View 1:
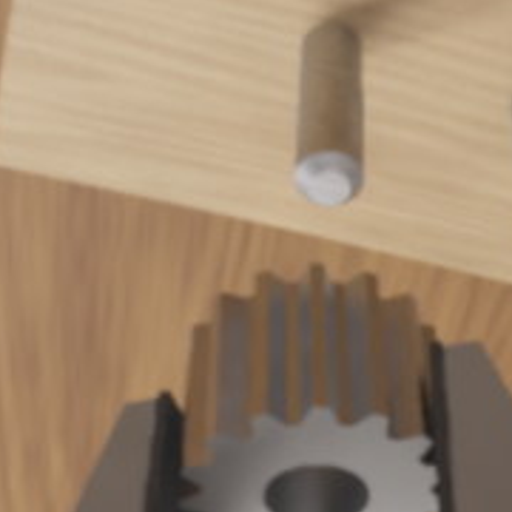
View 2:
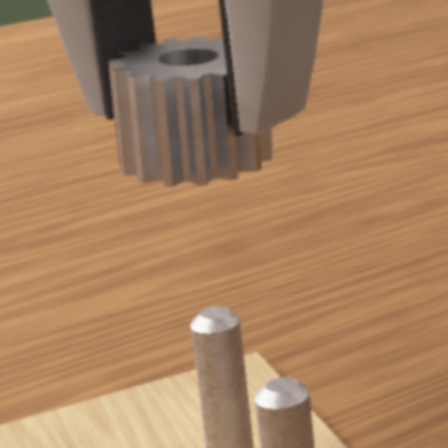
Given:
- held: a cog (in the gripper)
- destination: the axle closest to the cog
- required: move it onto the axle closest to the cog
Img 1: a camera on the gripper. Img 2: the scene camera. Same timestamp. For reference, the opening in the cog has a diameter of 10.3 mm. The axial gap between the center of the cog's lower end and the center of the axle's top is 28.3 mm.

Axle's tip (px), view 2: [214, 312]
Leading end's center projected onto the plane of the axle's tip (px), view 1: [317, 182]
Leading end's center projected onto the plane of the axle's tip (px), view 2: [214, 308]
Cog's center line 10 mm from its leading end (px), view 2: [192, 103]

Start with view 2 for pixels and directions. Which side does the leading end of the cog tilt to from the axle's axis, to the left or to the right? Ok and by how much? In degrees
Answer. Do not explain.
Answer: 1.8° left

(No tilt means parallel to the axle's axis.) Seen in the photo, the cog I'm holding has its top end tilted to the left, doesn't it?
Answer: No
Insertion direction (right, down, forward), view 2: [0.06, 0.96, 0.27]
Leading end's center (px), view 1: [312, 355]

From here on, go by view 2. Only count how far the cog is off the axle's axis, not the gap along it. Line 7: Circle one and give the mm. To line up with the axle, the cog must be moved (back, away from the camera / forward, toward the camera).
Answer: Forward, toward the camera, 2 mm

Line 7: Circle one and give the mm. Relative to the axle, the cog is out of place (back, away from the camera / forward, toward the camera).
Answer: Back, away from the camera, 2 mm
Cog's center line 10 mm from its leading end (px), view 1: [314, 429]
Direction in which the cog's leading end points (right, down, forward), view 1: [-0.02, -0.77, 0.63]
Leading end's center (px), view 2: [197, 158]
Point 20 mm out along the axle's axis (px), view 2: [202, 207]
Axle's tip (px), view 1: [329, 188]

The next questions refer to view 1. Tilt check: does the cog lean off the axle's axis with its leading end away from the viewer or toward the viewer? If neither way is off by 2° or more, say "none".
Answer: none
